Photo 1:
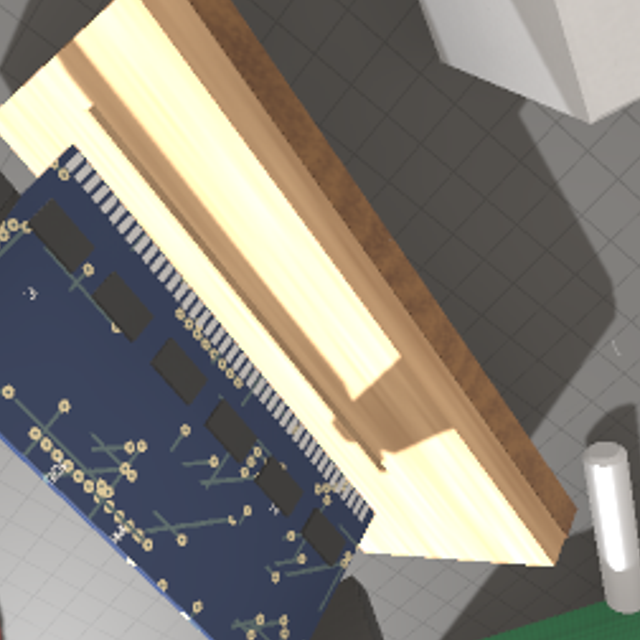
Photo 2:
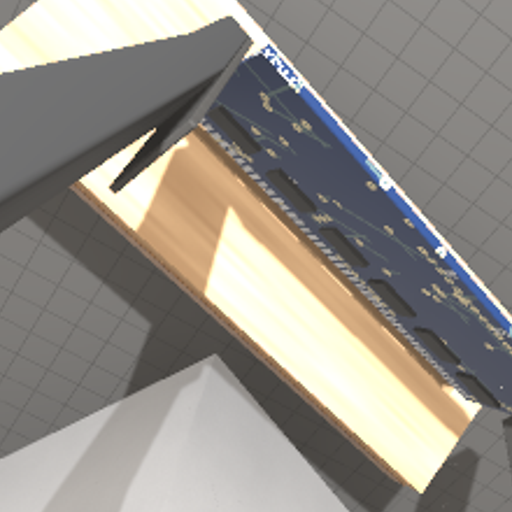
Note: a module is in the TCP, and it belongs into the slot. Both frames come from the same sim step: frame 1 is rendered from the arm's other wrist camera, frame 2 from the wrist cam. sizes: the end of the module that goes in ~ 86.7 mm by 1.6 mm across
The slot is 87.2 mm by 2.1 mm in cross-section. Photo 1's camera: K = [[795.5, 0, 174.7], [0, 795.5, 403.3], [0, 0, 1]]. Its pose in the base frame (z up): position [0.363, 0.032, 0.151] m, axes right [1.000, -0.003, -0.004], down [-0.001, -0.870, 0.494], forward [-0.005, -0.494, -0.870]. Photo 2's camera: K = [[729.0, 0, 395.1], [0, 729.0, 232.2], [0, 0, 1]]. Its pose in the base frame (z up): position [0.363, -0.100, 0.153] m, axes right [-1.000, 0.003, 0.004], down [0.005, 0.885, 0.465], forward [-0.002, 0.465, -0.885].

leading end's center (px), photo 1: (240, 350)
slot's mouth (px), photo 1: (253, 311)
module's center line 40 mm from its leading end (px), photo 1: (109, 536)
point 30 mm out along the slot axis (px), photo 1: (165, 438)
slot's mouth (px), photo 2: (329, 264)
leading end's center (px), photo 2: (339, 264)
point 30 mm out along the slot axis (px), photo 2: (404, 270)
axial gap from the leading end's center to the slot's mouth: 8.4 mm
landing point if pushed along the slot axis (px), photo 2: (321, 262)
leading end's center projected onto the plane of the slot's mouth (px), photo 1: (262, 317)

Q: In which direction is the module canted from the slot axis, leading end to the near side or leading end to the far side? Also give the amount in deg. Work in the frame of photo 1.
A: 0°

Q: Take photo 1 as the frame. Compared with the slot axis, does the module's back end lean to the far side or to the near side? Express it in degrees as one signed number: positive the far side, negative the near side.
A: 0

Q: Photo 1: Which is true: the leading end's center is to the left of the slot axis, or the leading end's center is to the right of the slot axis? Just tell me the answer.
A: right

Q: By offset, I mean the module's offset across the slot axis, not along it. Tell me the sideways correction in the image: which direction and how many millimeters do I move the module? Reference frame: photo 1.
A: Left, 1.9 mm

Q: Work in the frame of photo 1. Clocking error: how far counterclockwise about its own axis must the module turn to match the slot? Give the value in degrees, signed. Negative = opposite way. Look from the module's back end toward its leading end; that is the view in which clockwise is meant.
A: 0

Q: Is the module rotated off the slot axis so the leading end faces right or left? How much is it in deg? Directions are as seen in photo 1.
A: right, 1°
